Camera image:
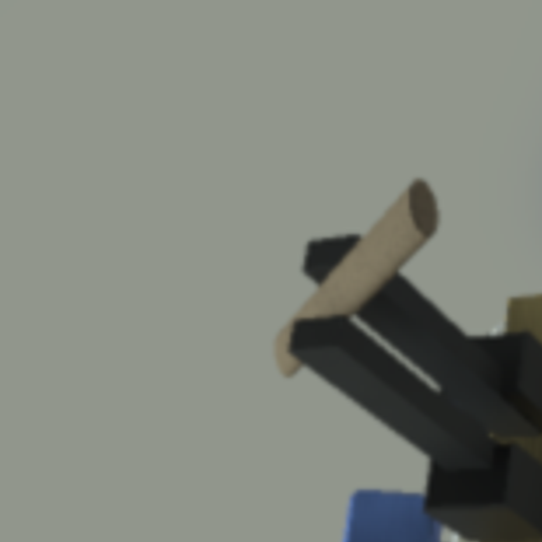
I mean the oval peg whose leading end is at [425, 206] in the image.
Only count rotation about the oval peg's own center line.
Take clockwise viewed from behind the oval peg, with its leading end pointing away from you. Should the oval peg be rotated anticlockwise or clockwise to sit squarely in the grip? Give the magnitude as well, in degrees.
17 degrees anticlockwise
